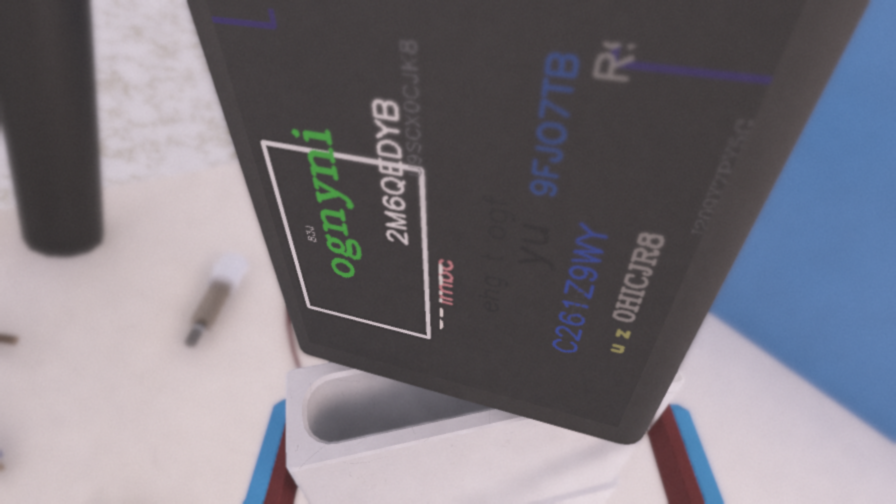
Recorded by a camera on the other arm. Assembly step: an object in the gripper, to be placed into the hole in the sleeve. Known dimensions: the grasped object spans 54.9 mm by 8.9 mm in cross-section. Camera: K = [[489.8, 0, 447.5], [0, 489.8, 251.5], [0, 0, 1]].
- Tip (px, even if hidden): (460, 376)
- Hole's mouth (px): (486, 375)
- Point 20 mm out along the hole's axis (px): (497, 297)
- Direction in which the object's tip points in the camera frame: [0.00, 0.75, 0.66]
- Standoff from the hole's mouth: 1.5 mm
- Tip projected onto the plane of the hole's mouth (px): (460, 381)
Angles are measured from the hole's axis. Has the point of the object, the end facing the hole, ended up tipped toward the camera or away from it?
Toward the camera
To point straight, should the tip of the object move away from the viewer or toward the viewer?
away
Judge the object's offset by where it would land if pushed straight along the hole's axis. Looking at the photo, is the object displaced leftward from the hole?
Yes
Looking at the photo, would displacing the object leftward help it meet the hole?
No
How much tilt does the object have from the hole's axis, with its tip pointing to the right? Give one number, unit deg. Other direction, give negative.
1.8
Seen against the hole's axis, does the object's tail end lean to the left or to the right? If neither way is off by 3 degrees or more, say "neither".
neither
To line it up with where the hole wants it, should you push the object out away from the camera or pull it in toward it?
Push out
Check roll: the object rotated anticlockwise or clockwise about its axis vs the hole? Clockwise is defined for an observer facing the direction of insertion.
Clockwise
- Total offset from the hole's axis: 4.4 mm
